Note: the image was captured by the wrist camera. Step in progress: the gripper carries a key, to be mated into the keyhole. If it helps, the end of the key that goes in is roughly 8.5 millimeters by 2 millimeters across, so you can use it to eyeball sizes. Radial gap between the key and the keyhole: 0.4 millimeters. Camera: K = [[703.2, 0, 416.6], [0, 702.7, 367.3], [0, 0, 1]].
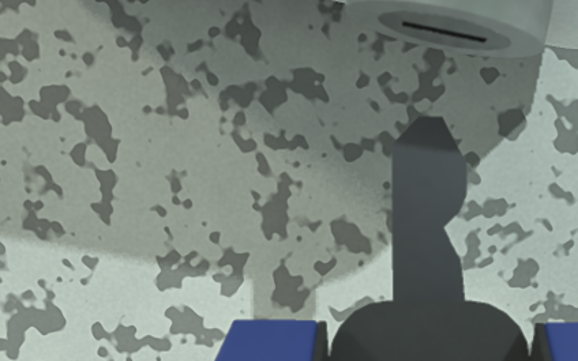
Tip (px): (430, 117)
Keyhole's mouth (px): (444, 31)
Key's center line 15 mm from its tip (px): (429, 256)
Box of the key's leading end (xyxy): [418, 116, 442, 119]
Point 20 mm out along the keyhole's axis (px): (411, 219)
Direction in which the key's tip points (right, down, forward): [0.00, -0.98, -0.18]
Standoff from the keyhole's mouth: 8.9 mm
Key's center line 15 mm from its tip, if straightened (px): (406, 253)
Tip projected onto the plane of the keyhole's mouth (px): (445, 31)
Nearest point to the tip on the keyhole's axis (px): (429, 117)

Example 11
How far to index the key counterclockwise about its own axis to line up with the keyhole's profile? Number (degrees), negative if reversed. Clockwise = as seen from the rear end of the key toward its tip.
-1

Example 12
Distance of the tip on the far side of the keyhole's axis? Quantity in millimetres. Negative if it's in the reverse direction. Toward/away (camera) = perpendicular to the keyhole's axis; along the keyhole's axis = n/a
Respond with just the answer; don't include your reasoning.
-0.3

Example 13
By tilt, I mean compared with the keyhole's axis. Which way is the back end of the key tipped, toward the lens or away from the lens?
Toward the lens

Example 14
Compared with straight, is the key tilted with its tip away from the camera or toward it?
It's tilted with its tip away from the camera.

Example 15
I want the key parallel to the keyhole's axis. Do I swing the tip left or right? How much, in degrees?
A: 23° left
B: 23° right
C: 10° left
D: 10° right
D

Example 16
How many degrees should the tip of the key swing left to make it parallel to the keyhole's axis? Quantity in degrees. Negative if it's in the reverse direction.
-10
